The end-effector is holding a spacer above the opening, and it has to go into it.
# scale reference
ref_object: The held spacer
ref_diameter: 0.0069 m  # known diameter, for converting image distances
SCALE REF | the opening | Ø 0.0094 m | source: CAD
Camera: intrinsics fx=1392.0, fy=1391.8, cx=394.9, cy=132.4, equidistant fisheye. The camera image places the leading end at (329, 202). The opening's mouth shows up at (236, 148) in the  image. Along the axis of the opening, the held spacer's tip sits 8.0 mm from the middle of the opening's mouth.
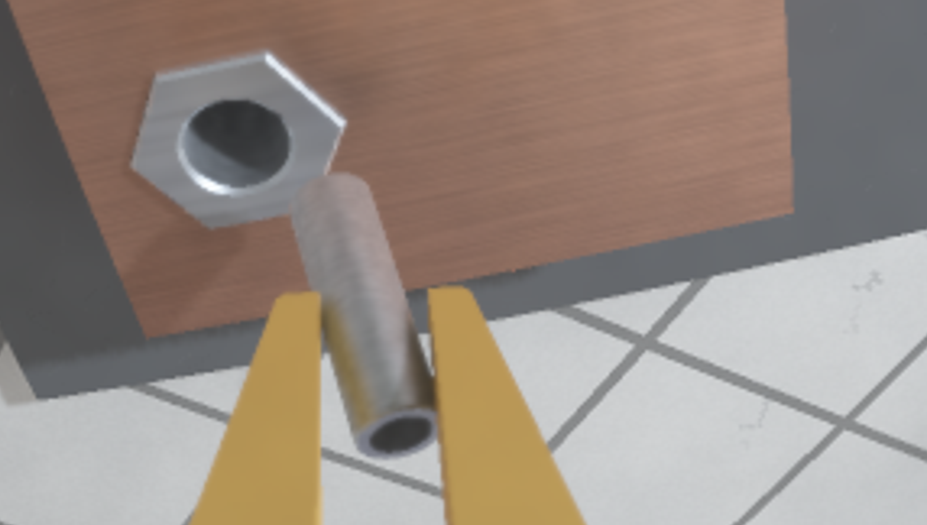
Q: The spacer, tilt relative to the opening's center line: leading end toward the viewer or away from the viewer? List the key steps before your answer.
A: Leading end at (329, 202)
20 mm back along its center line: (390, 401)
If it were straight, that would be at (335, 373)
The difference has a component of 35.3 px away from the viewer
At about 9.77 px/mm, that's 35.3 / 9.77 = 3.6 mm
Its tail end leans asin(3.6 / 20) = 10° that way, so its leading end points toward the viewer
Answer: toward
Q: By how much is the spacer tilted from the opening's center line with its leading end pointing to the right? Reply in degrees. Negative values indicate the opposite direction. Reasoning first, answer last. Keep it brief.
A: Leading end at (329, 202)
20 mm back along its center line: (390, 401)
If it were straight, that would be at (335, 373)
The difference has a component of 58.2 px to the right
At about 13.85 px/mm, that's 58.2 / 13.85 = 4.2 mm
Its tail end leans asin(4.2 / 20) = 12° that way, so its leading end points to the left
Answer: -12
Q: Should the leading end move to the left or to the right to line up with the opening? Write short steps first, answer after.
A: Leading end at (329, 202), opening at (236, 148)
Gap along the axis ≈ 8.0 mm
Pushed straight in, it lands at (328, 146)
Its miss has a component of 91.7 px to the right
Scale that way ≈ 11.51 px/mm
Offset = 91.7 / 11.51 = 8.0 mm
Answer: left
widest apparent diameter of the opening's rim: 107 px
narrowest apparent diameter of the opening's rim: 87 px
